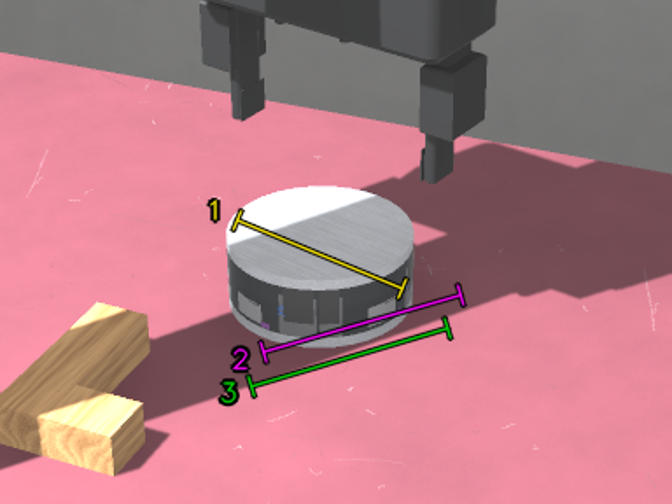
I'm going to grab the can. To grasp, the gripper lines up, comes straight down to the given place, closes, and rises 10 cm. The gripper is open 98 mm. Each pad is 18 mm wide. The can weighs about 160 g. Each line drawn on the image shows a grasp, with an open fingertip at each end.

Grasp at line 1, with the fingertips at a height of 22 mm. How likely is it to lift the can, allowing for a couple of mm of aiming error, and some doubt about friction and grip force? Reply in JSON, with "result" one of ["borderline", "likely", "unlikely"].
{"result": "likely"}
